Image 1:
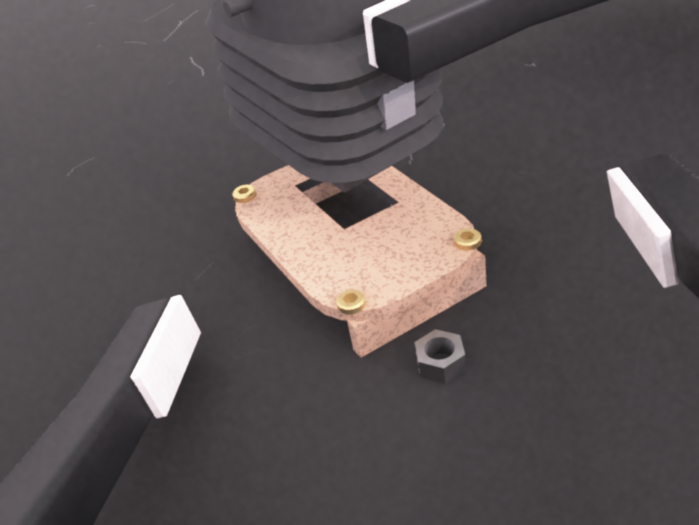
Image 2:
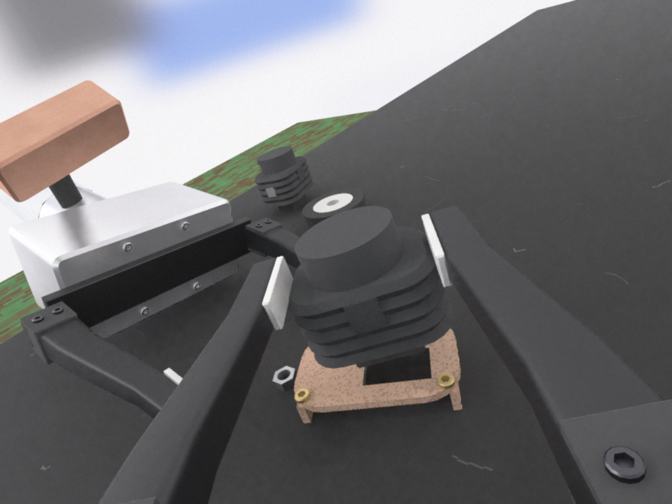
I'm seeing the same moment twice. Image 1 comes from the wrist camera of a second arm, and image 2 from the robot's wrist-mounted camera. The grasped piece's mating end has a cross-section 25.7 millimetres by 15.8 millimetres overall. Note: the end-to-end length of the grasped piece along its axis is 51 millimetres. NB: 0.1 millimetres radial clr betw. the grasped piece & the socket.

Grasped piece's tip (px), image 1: [338, 157]
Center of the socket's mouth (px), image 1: [344, 193]
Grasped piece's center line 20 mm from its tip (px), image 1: [327, 85]
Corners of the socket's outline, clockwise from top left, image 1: [294, 185], [345, 162], [399, 202], [344, 229]
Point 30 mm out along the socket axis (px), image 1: [324, 86]
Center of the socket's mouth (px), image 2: [396, 366]
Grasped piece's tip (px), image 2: [390, 345]
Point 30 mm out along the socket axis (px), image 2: [378, 305]
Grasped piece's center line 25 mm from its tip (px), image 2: [368, 293]
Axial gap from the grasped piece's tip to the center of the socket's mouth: 11 mm
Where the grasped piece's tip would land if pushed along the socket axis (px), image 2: [396, 366]
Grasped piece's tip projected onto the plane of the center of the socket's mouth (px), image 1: [345, 193]
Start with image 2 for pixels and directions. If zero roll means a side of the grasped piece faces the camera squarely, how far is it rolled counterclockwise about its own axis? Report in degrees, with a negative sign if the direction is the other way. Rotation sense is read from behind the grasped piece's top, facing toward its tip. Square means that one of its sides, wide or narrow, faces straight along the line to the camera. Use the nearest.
-11
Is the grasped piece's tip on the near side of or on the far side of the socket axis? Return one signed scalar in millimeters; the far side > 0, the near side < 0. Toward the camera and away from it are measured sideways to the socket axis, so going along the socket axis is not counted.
0
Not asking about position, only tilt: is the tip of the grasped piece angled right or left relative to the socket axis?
Right
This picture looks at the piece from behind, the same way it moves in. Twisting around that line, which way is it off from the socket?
Counterclockwise.
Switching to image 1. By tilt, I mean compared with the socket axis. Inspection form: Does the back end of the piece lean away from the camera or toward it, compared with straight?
The back end leans 4° toward the camera.
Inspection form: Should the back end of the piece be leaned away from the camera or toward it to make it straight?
The back end should be leaned 4° away from the camera.
